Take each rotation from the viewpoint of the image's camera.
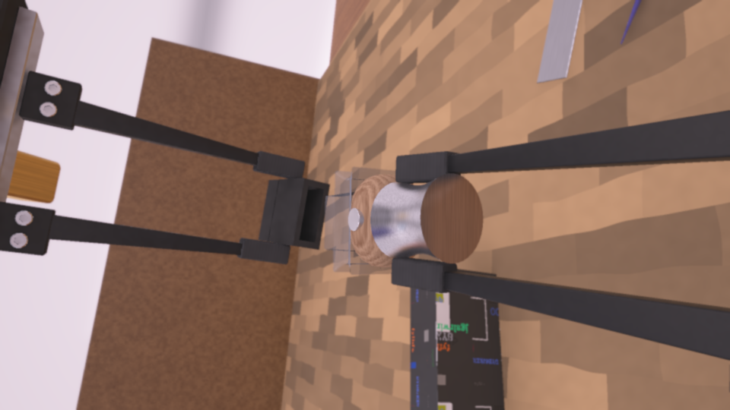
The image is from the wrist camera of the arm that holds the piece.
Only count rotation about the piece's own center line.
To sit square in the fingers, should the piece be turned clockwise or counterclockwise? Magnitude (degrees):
Clockwise, 0.2°
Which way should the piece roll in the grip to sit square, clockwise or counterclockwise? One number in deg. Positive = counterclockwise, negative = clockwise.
-0.2
